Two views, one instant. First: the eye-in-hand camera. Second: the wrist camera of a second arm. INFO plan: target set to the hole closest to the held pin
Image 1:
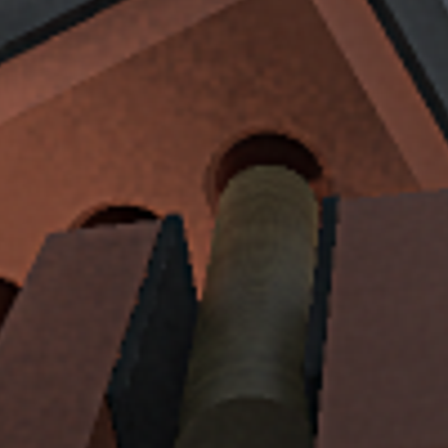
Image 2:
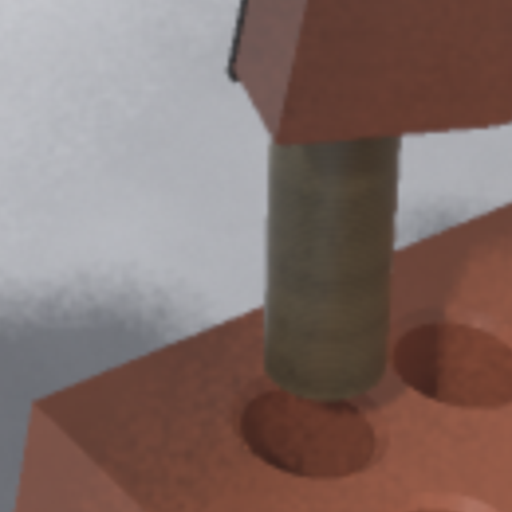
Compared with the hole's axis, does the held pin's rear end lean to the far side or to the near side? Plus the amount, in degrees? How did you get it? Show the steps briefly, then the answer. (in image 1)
If it were straight, the held pin would be seen about 24° from end-on
It's seen about 16° from end-on
Its rear end leans 24 - 16 = 8° to the near side, so its tip points to the far side
Final answer: Near side, 8 degrees
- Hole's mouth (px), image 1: (269, 187)
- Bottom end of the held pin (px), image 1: (268, 213)
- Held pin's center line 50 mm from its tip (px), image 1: (254, 399)
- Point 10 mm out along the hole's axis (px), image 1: (261, 226)
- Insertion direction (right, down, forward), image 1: [-0.05, -0.39, 0.92]
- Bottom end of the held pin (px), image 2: (324, 362)
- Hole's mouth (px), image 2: (310, 423)
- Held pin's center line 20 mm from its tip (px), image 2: (333, 170)
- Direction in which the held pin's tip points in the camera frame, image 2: [0.11, 0.76, 0.65]
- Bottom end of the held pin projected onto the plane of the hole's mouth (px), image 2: (309, 420)
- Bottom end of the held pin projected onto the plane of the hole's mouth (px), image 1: (273, 187)
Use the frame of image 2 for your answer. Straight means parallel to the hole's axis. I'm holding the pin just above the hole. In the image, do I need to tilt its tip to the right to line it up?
No
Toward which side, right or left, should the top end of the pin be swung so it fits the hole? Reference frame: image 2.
right
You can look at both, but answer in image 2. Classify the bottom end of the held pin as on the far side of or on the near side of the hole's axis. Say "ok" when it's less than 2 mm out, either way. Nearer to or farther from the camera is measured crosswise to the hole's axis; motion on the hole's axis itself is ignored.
ok
